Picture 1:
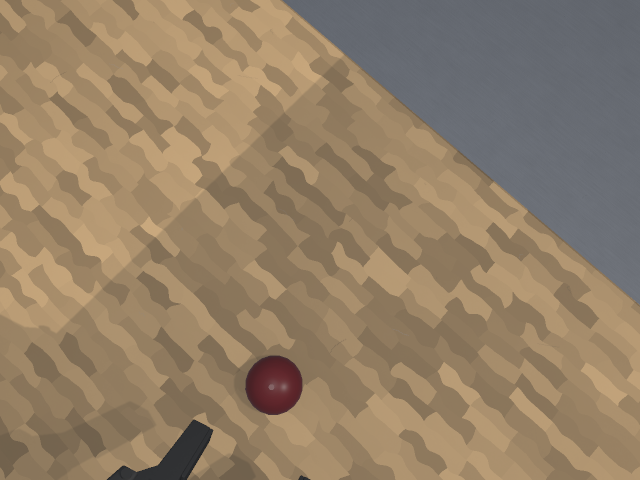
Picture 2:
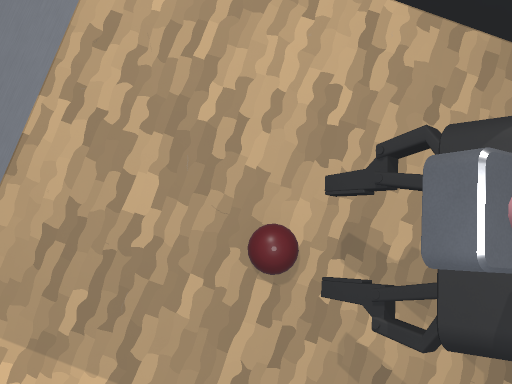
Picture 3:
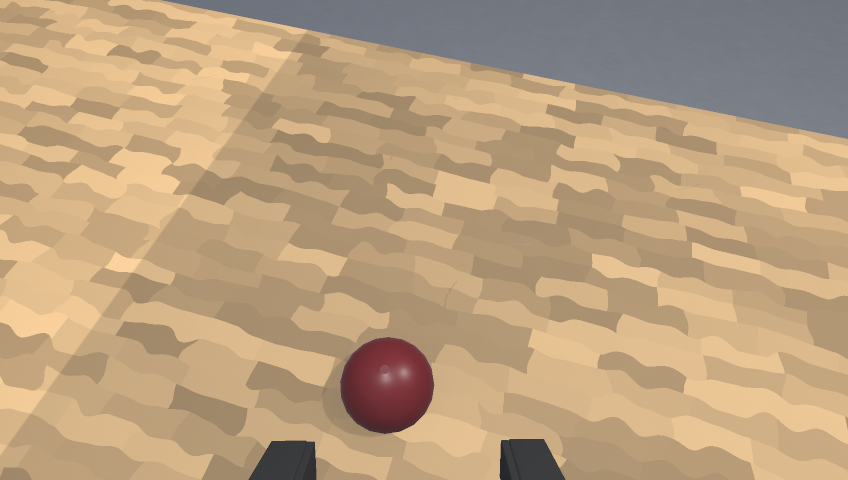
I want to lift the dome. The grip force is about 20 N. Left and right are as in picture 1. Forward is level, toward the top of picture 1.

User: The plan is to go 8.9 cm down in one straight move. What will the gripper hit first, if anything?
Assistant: The table
